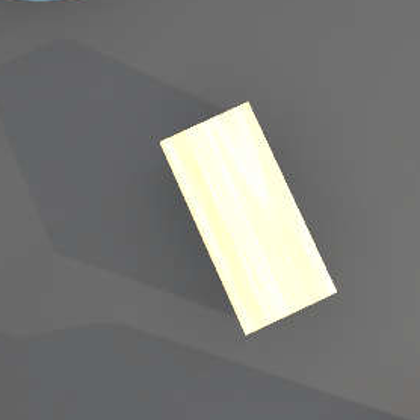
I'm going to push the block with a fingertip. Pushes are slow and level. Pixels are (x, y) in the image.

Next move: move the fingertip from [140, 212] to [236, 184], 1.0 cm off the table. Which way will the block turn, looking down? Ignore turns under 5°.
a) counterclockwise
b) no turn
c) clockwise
c
